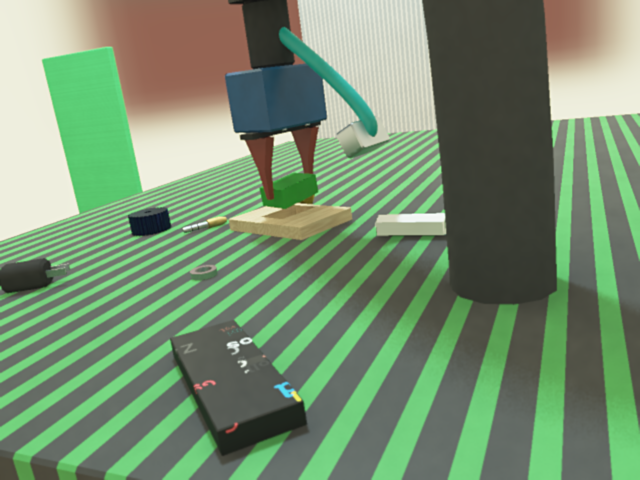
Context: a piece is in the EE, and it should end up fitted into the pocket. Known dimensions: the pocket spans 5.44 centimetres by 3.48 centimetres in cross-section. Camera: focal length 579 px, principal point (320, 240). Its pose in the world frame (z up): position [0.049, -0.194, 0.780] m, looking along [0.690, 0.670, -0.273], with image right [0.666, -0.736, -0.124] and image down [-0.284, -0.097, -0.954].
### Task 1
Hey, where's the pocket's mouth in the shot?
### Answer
(288, 211)

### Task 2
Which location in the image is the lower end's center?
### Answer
(291, 199)

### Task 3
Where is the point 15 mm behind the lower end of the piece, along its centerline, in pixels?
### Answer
(288, 186)

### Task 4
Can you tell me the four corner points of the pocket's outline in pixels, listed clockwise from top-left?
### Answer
(260, 216), (294, 204), (316, 206), (282, 219)

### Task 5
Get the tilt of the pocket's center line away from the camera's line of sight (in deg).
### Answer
77

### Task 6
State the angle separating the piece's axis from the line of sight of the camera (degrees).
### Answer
73

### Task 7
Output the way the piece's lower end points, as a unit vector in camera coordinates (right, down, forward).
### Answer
[0.16, 0.91, 0.37]

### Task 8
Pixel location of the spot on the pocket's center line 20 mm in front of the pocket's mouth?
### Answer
(286, 193)

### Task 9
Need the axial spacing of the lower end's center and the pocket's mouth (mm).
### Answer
14.0

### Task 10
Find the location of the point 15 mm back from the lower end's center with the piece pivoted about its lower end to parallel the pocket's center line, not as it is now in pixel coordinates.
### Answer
(289, 185)

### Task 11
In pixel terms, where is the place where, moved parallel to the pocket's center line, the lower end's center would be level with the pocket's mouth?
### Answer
(293, 211)

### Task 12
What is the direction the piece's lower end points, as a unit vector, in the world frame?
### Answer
[0.10, 0.04, -0.99]

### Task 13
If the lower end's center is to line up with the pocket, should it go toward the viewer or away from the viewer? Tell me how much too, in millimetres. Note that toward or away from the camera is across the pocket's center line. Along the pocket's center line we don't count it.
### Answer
Unclear from this view: somewhere between 14.0 mm toward and 7.0 mm away. A closer look or another angle would help.

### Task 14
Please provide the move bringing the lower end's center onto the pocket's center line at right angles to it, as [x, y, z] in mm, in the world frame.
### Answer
[-0.5, 5.9, 0.0]

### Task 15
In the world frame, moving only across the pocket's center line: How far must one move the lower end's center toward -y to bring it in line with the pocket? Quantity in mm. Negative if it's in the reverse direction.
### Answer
-5.9

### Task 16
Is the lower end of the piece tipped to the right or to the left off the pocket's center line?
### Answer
Right

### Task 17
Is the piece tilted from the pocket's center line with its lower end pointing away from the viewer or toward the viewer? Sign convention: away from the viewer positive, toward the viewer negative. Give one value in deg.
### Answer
6
